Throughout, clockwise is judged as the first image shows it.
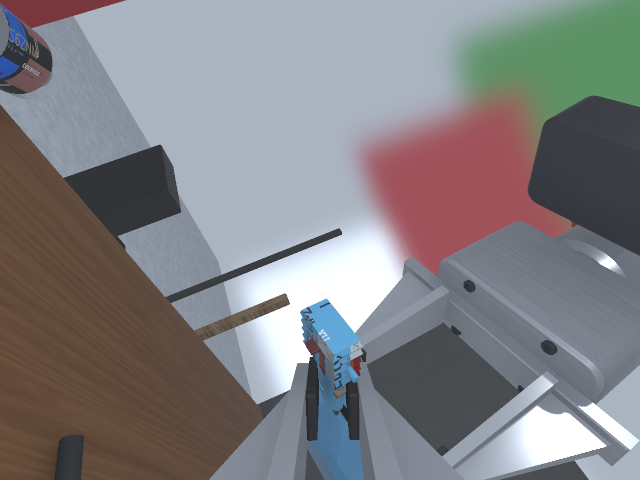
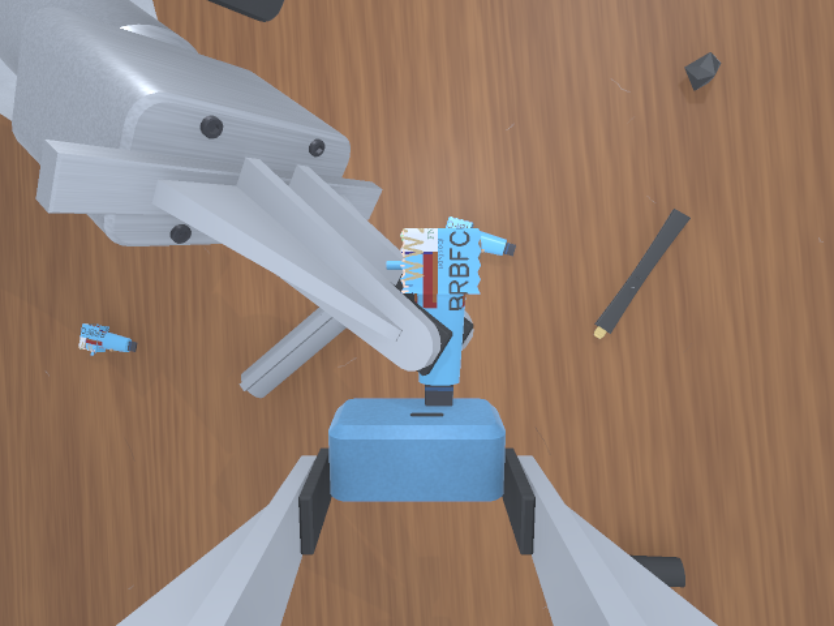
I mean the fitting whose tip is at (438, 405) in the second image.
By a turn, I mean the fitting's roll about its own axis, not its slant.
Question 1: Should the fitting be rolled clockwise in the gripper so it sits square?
yes
